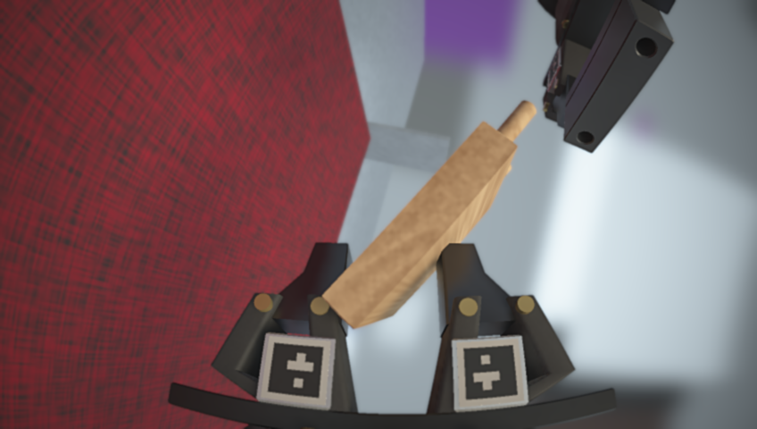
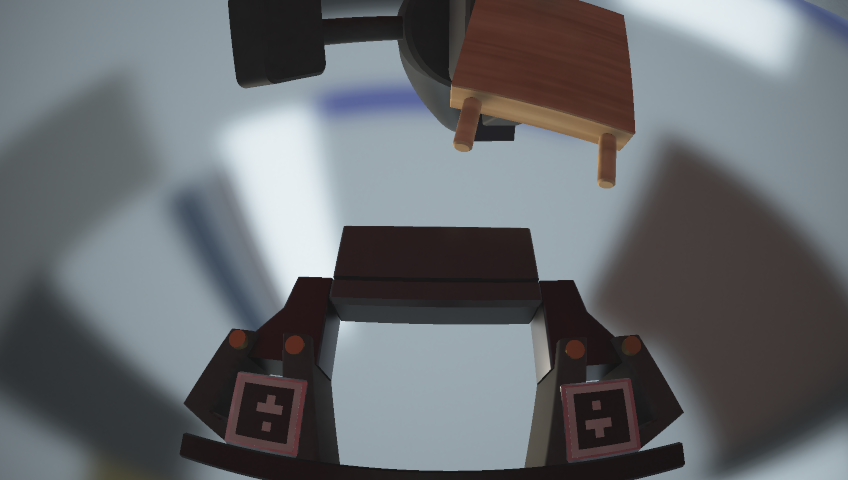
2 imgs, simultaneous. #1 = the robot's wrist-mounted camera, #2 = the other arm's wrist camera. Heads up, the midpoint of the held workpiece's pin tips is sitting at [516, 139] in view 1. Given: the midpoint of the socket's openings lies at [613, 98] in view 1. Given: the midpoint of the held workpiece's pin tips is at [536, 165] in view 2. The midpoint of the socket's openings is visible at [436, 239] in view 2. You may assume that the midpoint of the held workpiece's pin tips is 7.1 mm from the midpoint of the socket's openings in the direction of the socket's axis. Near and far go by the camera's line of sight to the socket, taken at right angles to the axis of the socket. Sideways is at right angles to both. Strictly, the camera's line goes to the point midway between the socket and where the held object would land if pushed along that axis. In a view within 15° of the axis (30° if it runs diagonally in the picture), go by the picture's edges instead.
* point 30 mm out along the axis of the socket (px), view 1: [617, 181]
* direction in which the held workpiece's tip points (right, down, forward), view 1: [0.68, -0.73, 0.05]
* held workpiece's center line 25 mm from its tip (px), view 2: [545, 93]
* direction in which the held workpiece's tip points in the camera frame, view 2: [-0.25, 0.94, -0.25]
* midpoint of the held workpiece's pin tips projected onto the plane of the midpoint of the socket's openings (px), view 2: [541, 184]
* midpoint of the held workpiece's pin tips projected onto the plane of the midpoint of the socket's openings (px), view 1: [519, 124]
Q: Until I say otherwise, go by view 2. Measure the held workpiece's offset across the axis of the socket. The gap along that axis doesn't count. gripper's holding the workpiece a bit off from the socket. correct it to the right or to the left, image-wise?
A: to the left
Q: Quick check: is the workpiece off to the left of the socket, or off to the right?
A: It's off to the right.
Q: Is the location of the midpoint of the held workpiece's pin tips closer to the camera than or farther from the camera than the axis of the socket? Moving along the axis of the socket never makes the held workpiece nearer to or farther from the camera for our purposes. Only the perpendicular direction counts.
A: closer
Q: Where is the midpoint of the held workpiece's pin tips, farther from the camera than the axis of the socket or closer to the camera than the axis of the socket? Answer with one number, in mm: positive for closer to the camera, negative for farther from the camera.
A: 17.3
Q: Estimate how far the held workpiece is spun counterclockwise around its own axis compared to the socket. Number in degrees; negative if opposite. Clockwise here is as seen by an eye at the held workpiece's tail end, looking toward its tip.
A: 3
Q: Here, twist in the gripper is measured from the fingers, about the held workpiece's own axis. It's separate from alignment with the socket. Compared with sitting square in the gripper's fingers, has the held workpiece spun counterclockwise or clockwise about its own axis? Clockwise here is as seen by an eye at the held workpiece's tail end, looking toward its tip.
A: counterclockwise
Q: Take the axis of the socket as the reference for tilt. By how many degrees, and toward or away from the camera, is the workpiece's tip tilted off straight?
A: 20 degrees, away from the camera.
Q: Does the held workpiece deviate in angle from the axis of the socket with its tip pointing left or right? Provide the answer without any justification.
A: left
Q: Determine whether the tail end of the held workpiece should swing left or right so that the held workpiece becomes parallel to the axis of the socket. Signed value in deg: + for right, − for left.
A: -17
